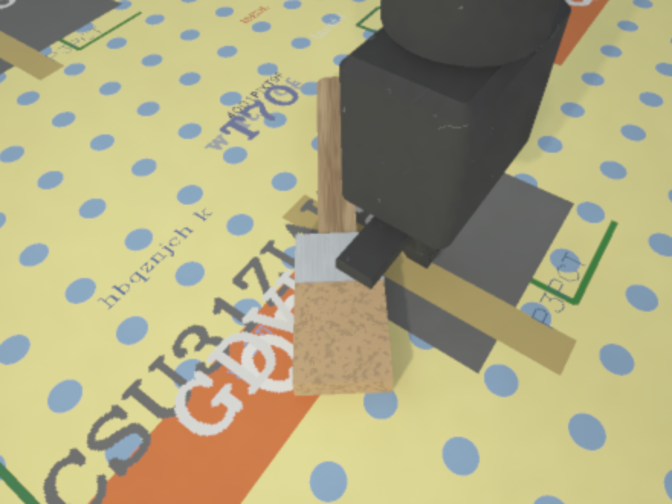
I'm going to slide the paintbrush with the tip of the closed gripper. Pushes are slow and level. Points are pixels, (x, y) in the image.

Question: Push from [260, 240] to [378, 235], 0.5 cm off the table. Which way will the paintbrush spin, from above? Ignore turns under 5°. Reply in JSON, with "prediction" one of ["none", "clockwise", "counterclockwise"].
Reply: {"prediction": "counterclockwise"}
